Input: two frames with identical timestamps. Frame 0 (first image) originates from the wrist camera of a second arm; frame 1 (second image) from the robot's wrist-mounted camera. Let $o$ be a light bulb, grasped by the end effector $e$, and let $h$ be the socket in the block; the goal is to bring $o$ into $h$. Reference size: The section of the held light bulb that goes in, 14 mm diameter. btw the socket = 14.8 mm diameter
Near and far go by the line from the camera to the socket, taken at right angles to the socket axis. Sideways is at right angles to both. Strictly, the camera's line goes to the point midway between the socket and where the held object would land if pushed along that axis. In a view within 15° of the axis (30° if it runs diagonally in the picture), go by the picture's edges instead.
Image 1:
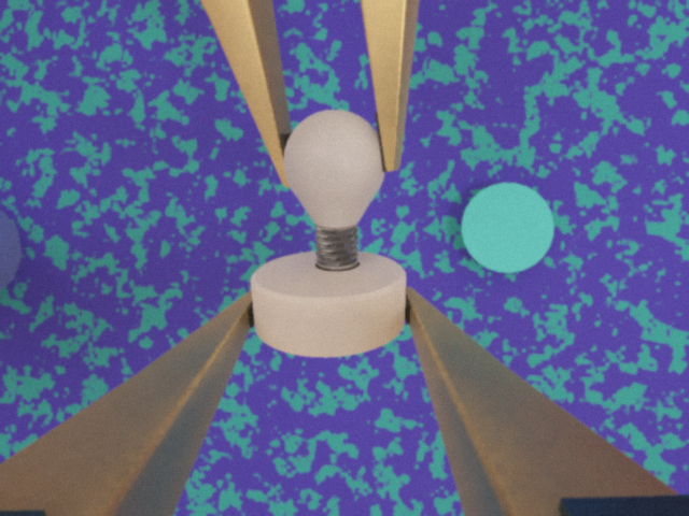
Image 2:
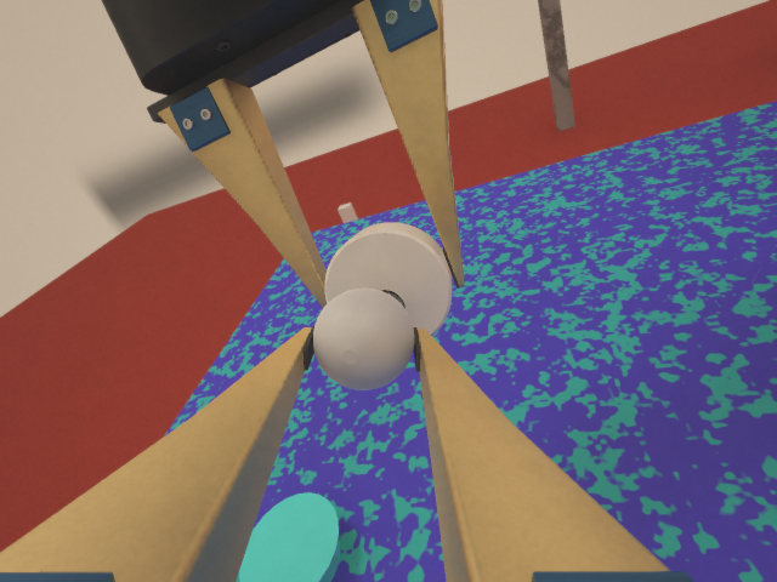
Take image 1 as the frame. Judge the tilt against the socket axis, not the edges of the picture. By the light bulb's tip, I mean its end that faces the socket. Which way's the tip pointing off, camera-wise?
Away from the camera.
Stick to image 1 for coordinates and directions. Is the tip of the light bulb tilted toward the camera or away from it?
away
